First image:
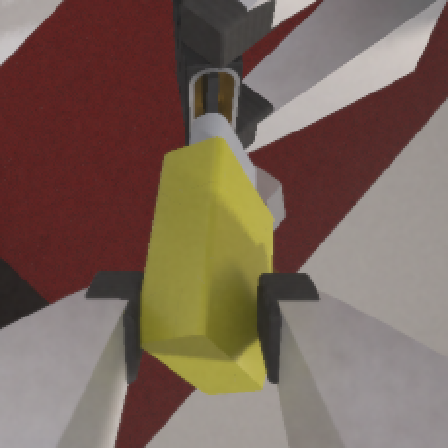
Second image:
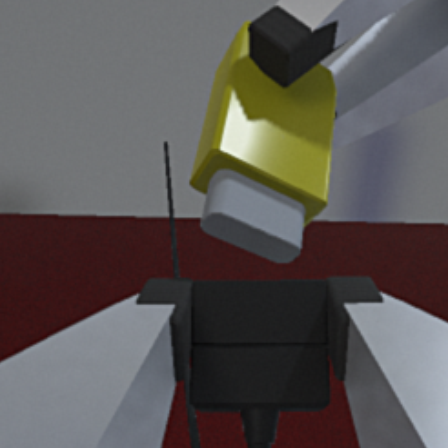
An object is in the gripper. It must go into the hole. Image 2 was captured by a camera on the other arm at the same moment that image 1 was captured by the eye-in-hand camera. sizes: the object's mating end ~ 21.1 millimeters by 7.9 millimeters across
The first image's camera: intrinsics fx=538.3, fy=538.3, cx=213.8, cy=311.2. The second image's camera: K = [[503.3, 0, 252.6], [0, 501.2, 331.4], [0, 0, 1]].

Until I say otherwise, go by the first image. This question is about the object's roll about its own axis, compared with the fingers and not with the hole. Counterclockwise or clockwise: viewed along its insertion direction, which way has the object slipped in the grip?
It has slipped counterclockwise in the grip.

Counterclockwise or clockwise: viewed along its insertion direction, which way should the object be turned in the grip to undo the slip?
It should be turned clockwise in the grip.

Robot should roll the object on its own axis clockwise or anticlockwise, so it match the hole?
clockwise

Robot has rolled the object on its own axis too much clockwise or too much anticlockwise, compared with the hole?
anticlockwise
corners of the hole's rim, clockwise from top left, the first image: (193, 73), (235, 70), (229, 139), (194, 143)

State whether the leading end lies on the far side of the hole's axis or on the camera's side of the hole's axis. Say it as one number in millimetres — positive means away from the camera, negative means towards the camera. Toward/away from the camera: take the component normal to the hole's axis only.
1.7

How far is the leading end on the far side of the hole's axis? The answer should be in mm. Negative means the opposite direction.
1.7
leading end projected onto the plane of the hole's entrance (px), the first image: (218, 113)

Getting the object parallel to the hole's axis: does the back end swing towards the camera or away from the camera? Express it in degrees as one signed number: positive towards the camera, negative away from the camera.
-9

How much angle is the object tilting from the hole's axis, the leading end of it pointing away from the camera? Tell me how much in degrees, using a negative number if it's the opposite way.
9
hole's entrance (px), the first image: (213, 109)

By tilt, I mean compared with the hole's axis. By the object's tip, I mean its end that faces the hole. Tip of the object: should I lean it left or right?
Left.
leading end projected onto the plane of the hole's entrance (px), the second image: (251, 287)
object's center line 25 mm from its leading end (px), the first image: (217, 241)
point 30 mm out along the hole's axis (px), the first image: (234, 225)
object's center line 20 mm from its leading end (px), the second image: (263, 165)
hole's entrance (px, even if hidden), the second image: (259, 289)
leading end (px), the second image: (251, 240)
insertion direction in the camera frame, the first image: [-0.14, -0.92, 0.36]
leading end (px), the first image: (225, 149)

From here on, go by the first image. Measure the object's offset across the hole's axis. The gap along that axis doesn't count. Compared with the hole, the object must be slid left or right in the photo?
Left

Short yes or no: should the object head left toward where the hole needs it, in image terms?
Yes

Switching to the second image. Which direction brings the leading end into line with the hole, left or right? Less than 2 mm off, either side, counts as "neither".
neither

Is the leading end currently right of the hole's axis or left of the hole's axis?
left
